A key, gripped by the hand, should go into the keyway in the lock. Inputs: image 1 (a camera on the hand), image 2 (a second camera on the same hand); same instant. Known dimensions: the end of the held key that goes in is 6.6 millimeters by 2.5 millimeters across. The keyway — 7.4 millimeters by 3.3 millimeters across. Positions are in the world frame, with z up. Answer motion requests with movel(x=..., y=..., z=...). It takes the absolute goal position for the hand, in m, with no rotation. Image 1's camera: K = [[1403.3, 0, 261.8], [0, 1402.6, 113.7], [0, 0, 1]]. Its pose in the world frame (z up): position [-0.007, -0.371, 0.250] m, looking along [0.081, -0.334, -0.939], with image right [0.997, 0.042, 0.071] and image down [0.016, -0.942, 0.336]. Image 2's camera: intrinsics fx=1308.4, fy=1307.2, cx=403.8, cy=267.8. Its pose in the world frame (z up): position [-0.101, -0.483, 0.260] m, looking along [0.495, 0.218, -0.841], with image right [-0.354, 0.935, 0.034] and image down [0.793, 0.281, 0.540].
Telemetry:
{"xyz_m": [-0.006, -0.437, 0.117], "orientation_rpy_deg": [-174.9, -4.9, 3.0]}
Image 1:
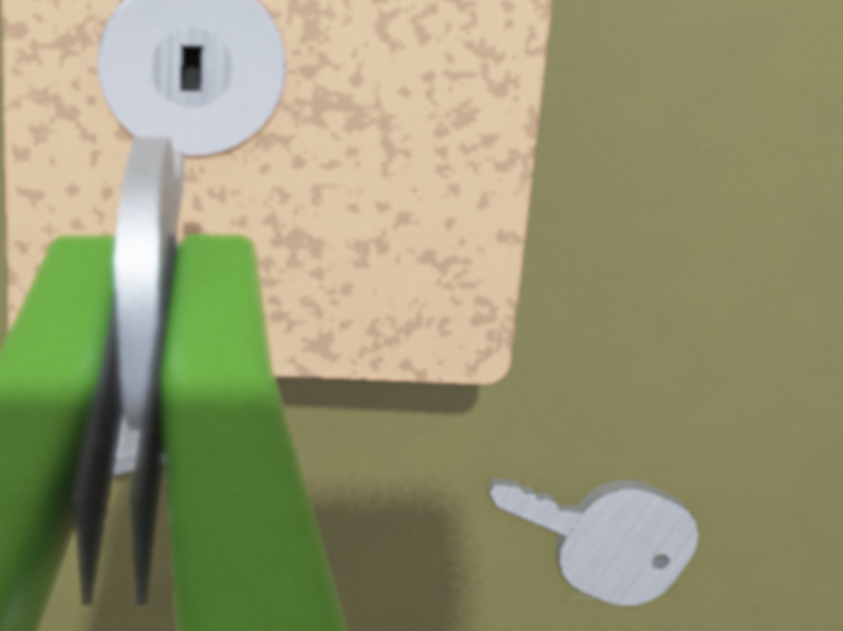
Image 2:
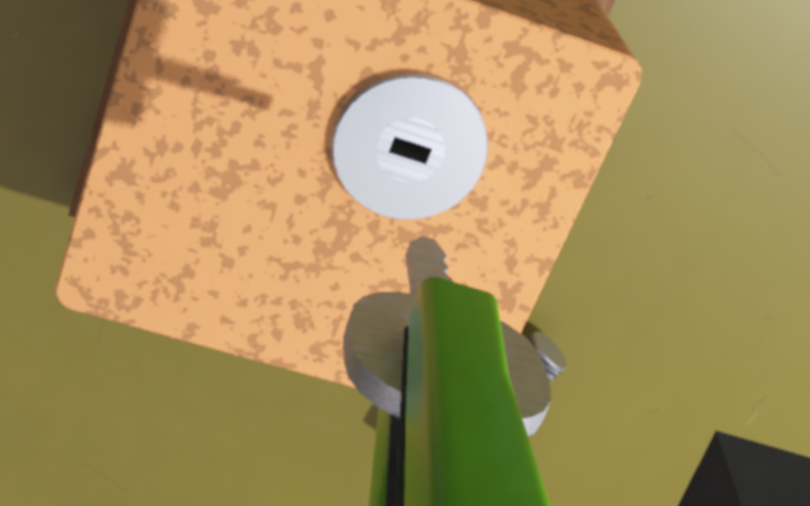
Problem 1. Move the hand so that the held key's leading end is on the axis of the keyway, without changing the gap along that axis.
movel(x=-0.006, y=-0.437, z=0.117)

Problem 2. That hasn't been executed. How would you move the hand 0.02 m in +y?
movel(x=-0.006, y=-0.417, z=0.117)
